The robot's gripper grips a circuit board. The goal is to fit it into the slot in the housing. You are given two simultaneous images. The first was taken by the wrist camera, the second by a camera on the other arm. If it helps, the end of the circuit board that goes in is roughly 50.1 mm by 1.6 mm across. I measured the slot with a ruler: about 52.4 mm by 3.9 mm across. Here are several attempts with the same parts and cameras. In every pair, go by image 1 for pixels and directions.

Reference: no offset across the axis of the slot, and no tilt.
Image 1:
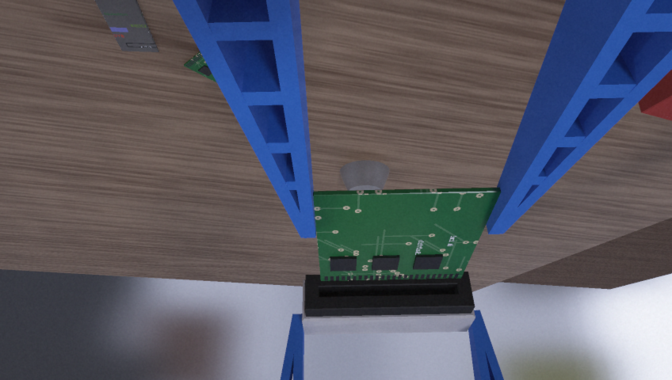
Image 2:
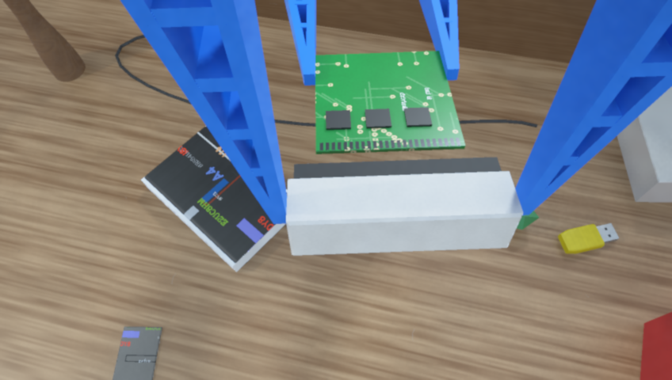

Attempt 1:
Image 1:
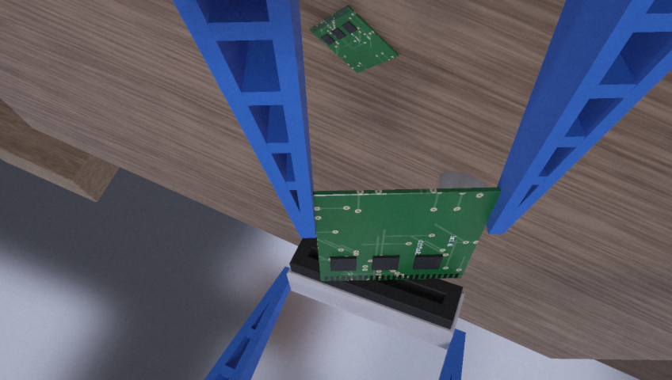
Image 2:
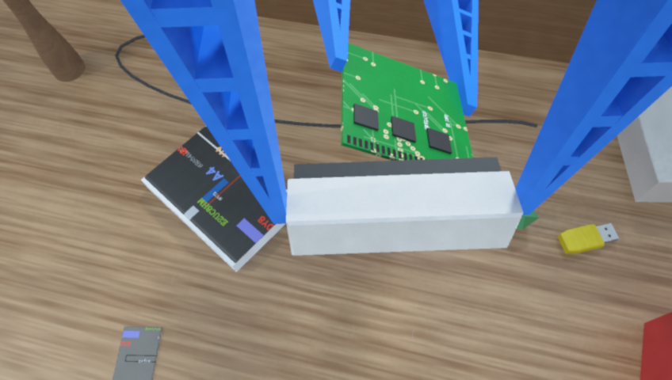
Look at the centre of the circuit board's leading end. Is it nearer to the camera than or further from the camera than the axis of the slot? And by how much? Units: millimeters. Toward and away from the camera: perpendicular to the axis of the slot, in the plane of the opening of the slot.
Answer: Nearer, 2.4 mm

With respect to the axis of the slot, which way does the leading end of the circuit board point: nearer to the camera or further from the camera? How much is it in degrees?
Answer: Further, 1 degree
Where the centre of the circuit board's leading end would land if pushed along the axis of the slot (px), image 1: [390, 281]

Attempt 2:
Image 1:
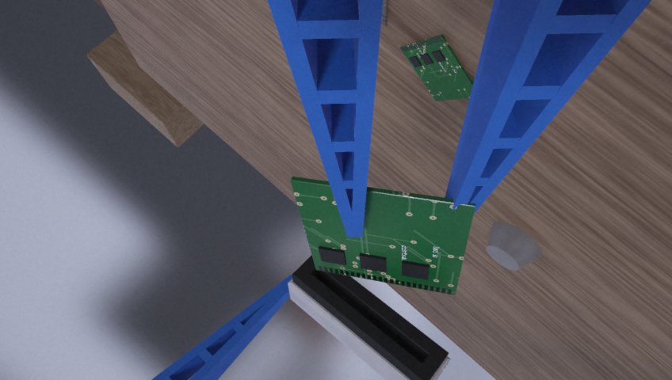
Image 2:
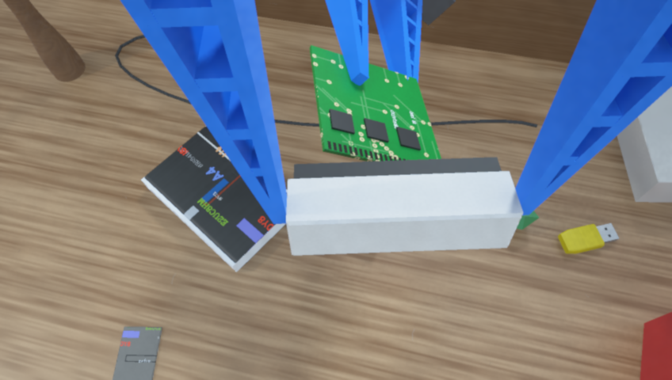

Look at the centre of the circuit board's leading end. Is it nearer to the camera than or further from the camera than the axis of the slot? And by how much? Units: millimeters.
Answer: Further, 7.6 mm
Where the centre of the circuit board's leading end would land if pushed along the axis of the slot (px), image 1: [381, 294]

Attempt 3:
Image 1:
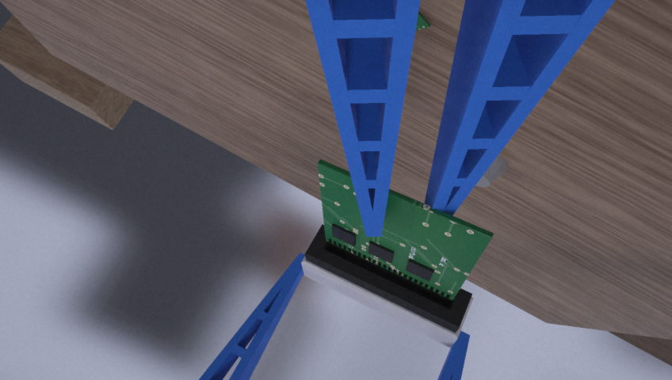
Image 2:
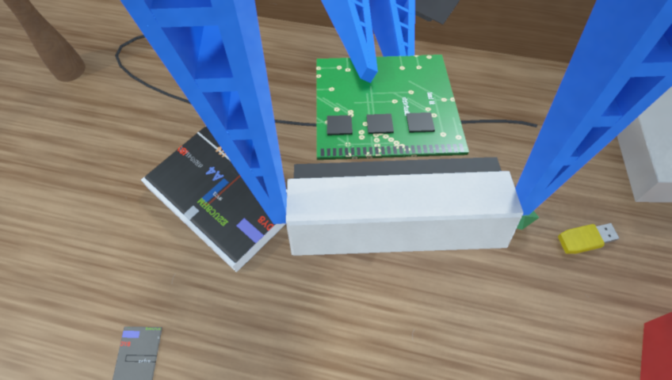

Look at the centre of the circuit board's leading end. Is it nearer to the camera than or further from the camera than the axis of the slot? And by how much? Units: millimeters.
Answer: Nearer, 0.7 mm

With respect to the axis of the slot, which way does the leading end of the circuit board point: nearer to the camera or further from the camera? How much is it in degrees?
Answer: 0 degrees
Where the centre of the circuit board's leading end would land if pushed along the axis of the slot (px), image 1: [386, 274]

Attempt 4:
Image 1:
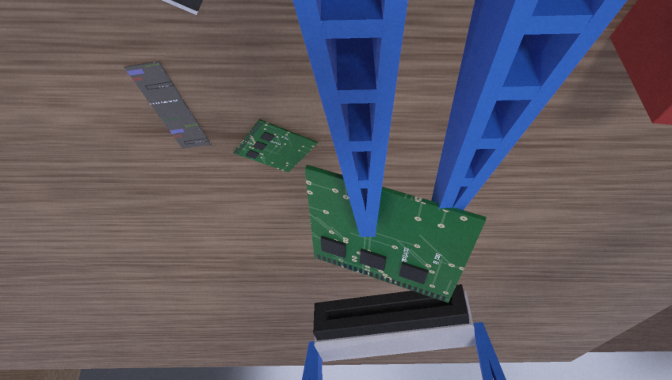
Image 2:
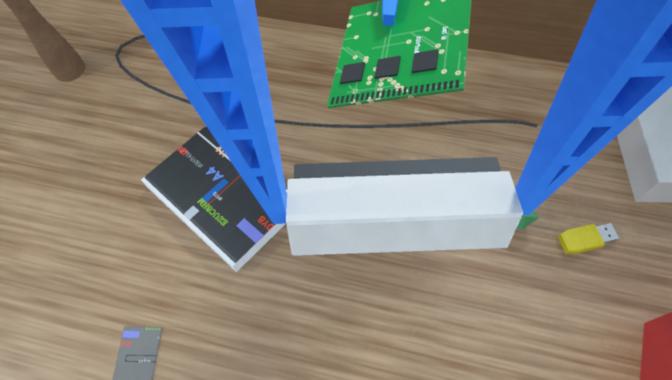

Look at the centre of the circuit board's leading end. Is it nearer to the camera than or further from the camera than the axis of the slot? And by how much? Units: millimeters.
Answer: Nearer, 6.1 mm

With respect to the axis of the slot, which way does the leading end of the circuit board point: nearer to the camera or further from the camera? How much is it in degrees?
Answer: Further, 12 degrees
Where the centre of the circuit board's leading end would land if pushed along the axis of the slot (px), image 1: [392, 320]
